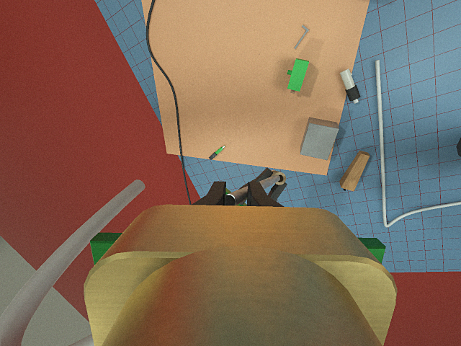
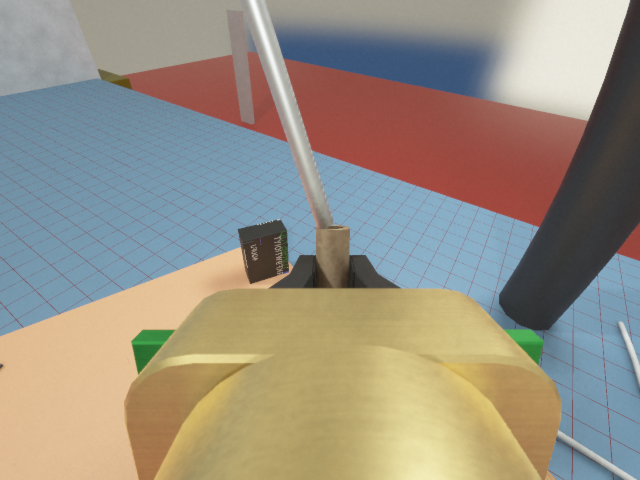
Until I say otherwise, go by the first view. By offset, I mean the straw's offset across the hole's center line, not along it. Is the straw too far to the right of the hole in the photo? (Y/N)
N
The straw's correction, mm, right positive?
3.5 mm
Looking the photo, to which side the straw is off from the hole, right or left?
Left
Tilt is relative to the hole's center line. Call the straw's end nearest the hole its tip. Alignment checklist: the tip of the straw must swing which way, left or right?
left
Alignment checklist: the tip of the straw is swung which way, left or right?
right
